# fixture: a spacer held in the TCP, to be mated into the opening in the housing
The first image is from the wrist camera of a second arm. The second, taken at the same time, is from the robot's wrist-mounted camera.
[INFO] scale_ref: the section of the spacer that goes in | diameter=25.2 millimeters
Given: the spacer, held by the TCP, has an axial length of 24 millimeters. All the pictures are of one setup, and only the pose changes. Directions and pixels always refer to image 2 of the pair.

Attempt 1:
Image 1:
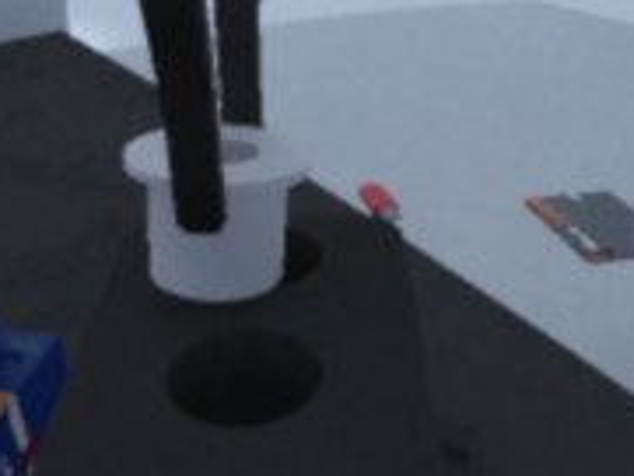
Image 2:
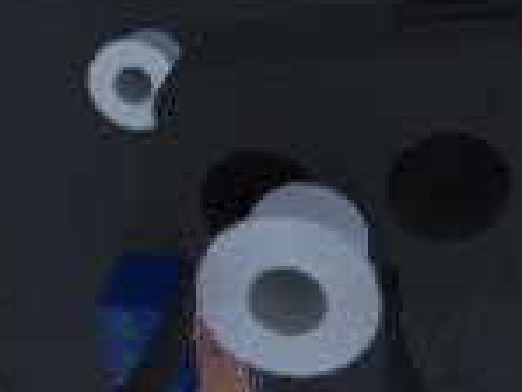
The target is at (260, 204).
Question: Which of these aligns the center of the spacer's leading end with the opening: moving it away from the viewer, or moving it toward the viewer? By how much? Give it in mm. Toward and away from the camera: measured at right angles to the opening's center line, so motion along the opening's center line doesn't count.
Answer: toward, 4.8 mm
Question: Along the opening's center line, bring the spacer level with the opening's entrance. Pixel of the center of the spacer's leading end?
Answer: (308, 232)

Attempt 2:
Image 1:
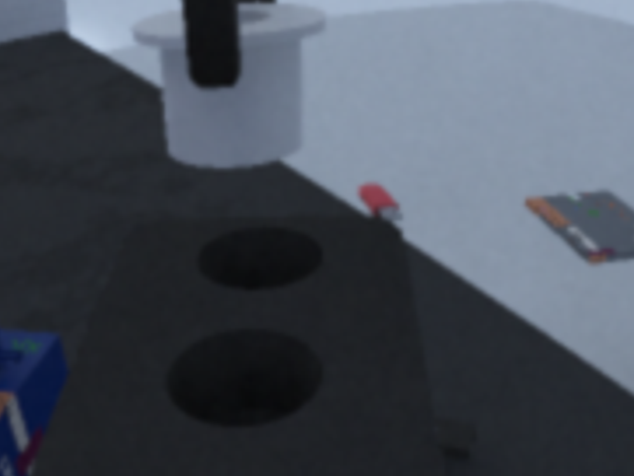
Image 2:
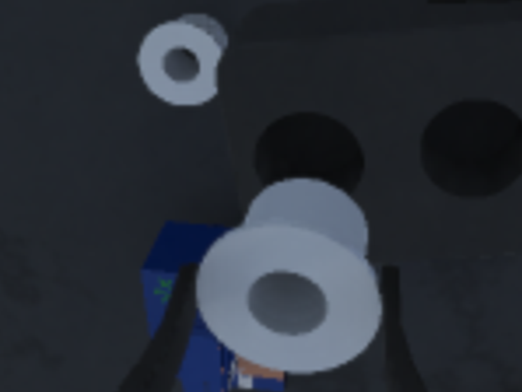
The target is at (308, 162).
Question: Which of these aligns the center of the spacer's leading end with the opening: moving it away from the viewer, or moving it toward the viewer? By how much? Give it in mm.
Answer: toward, 2.1 mm
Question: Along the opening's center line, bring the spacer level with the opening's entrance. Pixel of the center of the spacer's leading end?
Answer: (317, 172)

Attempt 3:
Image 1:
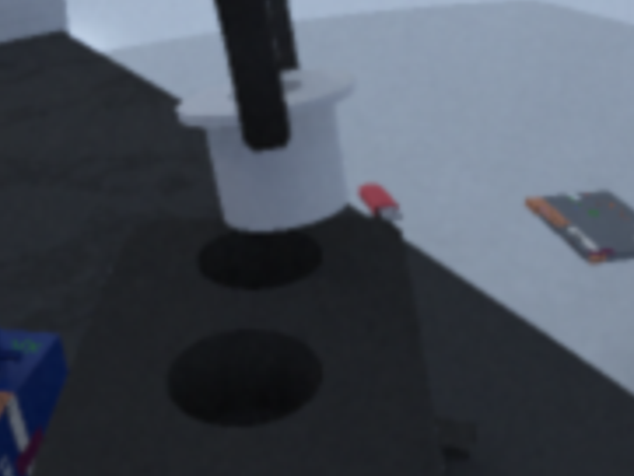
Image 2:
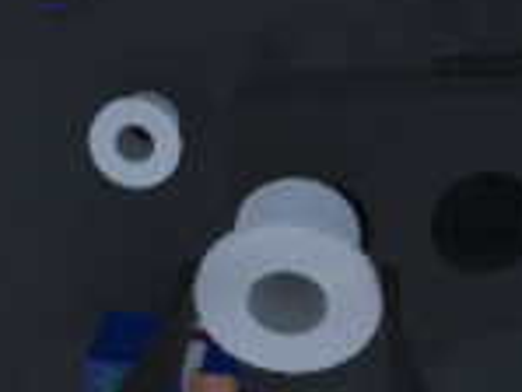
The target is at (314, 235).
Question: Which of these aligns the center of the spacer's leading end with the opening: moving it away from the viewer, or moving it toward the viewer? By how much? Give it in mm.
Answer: away, 5.7 mm
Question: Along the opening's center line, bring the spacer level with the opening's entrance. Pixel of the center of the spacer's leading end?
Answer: (296, 212)

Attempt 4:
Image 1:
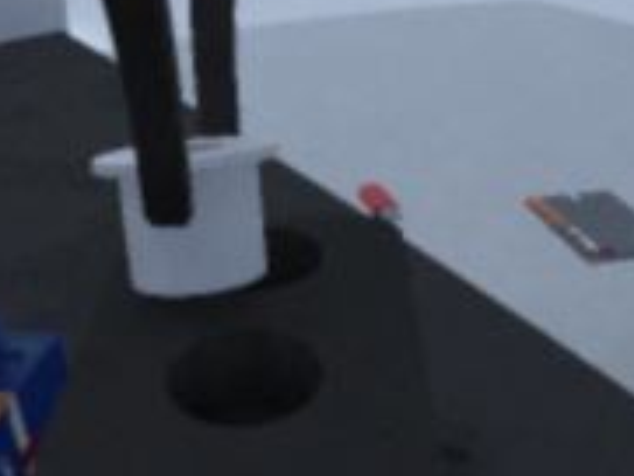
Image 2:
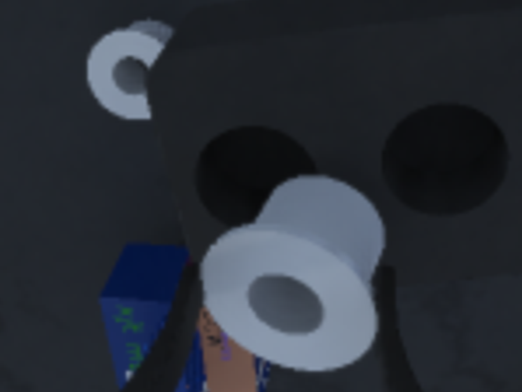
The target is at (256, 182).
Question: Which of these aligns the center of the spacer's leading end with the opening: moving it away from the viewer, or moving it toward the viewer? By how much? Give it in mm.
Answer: toward, 5.9 mm
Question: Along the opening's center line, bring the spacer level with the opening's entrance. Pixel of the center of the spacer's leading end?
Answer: (325, 218)
